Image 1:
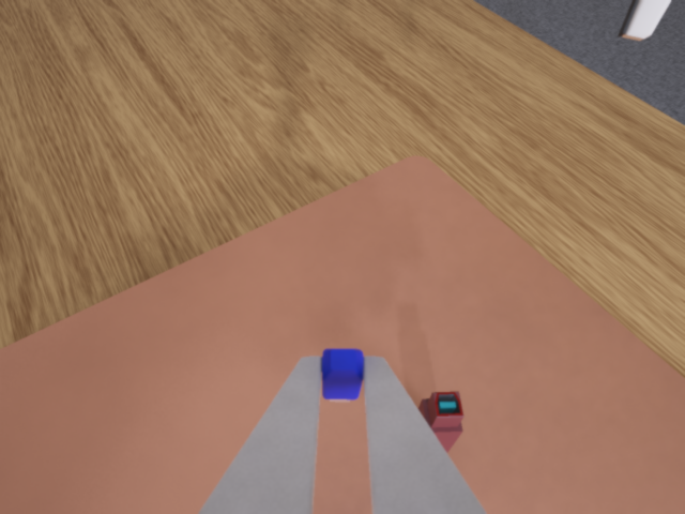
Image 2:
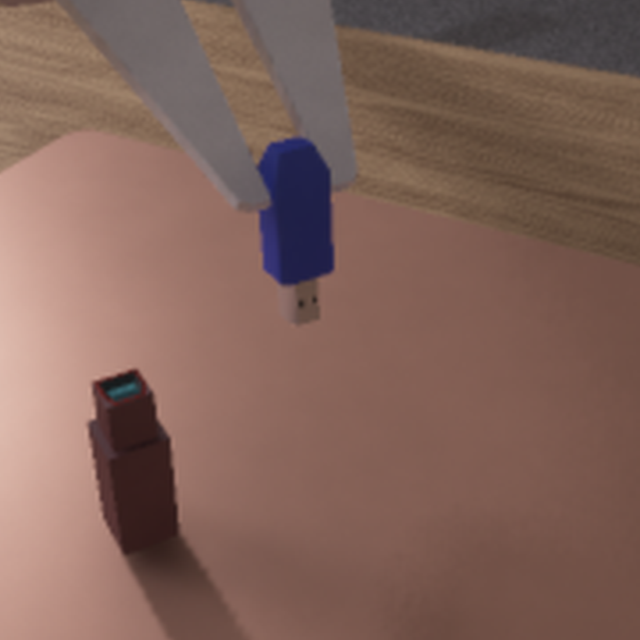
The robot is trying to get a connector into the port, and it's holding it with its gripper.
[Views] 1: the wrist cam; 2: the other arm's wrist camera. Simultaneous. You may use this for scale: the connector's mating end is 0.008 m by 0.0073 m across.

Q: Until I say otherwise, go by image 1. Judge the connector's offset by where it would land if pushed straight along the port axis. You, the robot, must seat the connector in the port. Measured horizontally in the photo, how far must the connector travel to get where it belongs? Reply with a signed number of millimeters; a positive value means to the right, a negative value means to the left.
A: +42.4 mm

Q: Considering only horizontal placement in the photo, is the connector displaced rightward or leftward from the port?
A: It's displaced leftward.

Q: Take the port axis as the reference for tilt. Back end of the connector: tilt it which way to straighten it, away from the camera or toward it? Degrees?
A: Away from the camera, 6°

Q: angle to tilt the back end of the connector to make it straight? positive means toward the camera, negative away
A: -6°

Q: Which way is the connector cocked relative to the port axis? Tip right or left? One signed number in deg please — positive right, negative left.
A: -3

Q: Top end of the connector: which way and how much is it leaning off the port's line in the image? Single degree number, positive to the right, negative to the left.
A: 3°

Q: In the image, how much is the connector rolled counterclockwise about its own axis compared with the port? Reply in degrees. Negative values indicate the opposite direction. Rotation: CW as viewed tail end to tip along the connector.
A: -2
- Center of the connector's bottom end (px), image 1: (339, 392)
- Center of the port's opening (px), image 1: (448, 404)
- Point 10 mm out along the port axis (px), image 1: (453, 394)
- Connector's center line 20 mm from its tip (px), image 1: (341, 378)
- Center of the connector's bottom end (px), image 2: (301, 316)
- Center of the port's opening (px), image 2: (122, 387)
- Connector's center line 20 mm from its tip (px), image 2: (296, 239)
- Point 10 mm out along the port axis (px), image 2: (117, 352)
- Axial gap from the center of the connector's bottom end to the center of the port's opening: 6.6 mm
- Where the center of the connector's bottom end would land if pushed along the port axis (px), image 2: (301, 339)
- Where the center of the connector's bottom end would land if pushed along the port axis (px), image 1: (339, 398)
